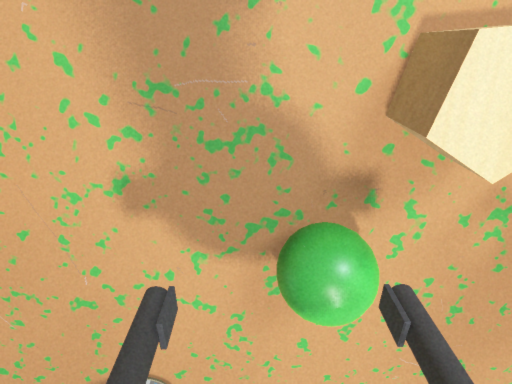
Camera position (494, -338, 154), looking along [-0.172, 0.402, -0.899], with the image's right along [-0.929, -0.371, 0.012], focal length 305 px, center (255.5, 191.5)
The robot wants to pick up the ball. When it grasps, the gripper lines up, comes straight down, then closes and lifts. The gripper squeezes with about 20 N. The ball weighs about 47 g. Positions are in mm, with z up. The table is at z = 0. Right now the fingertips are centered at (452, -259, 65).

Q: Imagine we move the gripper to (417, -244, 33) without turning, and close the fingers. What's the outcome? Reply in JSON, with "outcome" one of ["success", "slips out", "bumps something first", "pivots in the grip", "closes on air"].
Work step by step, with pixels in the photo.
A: Open fingertips: (245, 289) and (397, 288)
Their height above the table: 33 mm
Way in: clear.
The fingers overlap it by 20 mm from their tips.
Width at the pads: 50 mm
Once gripped, the pads press on it about 15° from head-on.
Weight: about 47 g
Center of mass: (326, 272), 5 mm horizontally from the middle of where it's gripped
The pads can hold that.
Answer: {"outcome": "success"}
